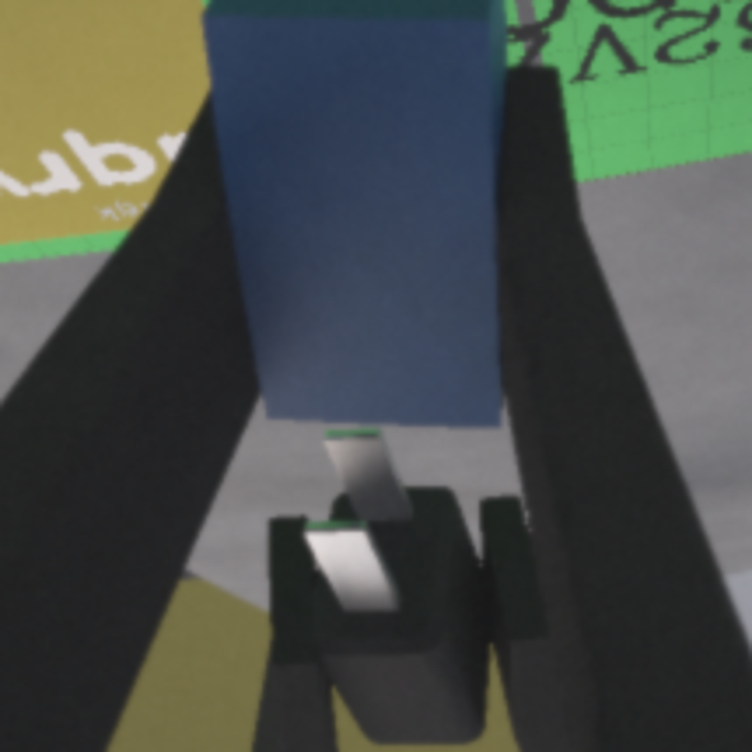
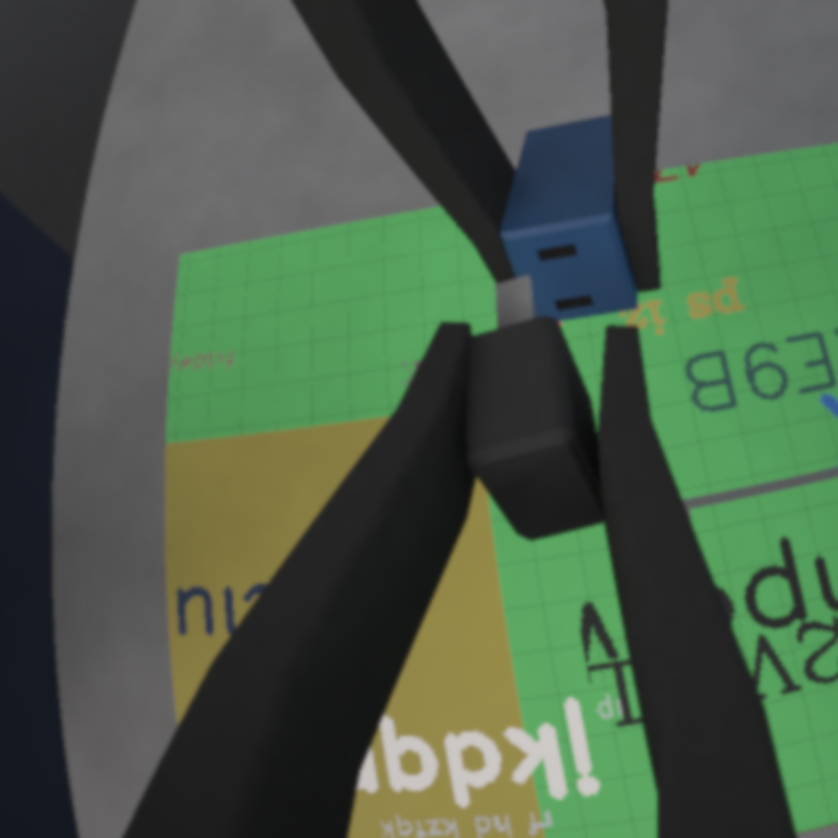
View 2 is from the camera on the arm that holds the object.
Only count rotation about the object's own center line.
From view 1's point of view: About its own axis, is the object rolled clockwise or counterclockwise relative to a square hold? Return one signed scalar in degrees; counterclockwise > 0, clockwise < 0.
-12.9
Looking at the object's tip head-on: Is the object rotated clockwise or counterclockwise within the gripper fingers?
clockwise
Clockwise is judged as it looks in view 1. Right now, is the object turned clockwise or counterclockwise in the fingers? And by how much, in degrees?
clockwise, 12.9°
